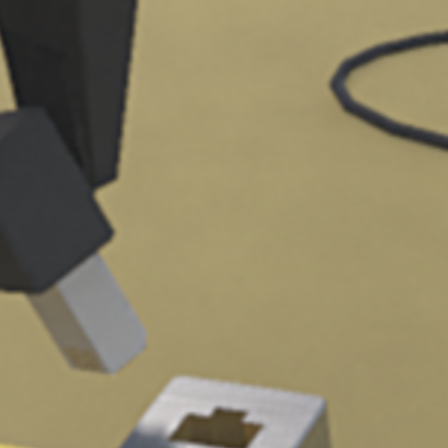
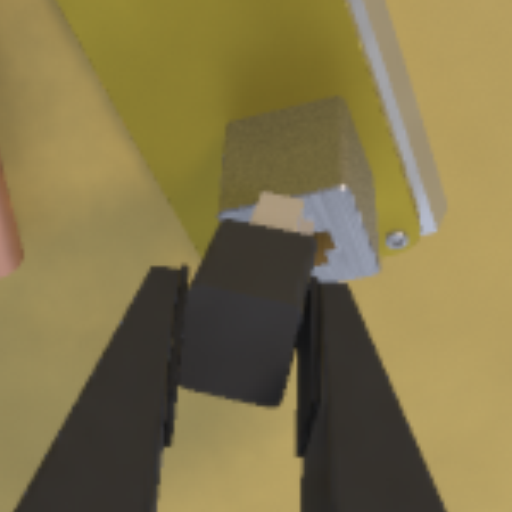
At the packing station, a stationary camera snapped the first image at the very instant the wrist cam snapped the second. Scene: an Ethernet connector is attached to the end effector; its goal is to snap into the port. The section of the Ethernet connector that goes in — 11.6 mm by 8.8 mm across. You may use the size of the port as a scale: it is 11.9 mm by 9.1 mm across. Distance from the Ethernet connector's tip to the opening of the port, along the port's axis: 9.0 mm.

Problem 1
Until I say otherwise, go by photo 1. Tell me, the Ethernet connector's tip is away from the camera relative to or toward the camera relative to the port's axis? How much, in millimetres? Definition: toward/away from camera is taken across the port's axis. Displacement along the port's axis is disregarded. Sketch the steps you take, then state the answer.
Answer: Photo 1: tip at (109, 358), port at (215, 432)
Photo 2: tip at (278, 227), port at (301, 246)
Let g be the gap along the axis, d the offset away from photo 1's camera, and s the offset to the right in photo 1
s ≈ -12.0 mm
In photo 1 it looks 12.2 mm out along the axis: 0.82 g + 0.57 d + 0.02 s = 12.2
In photo 2 it looks -2.8 mm out along the axis: 0.75 g - 0.51 d + 0.43 s = -2.8
Solving: g = 9.1 mm, d = 8.7 mm
=> Away, 8.7 mm
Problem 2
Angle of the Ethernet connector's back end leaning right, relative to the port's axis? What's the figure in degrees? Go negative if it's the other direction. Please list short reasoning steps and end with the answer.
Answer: Tip at (109, 358)
20 mm back along its center line: (32, 232)
If it were straight, that would be at (81, 226)
The difference has a component of 50.3 px left
At about 7.82 px/mm, that's 50.3 / 7.82 = 6.4 mm
Its back end leans asin(6.4 / 20) = 19° that way, so its tip points right
=> -19
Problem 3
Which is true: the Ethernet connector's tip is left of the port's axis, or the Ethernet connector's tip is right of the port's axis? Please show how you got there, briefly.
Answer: Tip at (109, 358), port at (215, 432)
Gap along the axis ≈ 9.0 mm
Pushed straight in, it lands at (121, 414)
Its miss has a component of 88.6 px left
Scale that way ≈ 7.37 px/mm
Offset = 88.6 / 7.37 = 12.0 mm
=> Left
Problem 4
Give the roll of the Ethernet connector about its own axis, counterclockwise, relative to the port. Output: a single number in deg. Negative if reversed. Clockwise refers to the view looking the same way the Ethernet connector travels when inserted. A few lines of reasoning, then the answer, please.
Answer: Across its tip, its midline runs from (85, 378) to (133, 339)
Matched to the port, that would run from (94, 377) to (124, 340)
So it's rolled about 25° clockwise
=> -25
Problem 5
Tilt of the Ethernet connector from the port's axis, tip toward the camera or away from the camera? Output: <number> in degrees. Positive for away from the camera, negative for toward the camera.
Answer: -11
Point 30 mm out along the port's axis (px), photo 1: (180, 233)
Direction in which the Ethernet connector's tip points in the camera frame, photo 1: [0.46, 0.77, 0.44]
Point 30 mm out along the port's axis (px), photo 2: (300, 391)
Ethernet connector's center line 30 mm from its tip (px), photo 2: (241, 332)
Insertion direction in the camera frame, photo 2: [0.05, -0.61, 0.79]
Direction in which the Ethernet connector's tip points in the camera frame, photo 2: [0.19, -0.30, 0.93]
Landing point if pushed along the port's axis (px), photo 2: (279, 187)
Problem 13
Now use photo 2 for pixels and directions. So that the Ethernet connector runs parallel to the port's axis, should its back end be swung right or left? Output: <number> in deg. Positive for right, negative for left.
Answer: +8
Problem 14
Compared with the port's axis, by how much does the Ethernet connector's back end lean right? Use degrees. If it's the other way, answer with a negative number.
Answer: -8
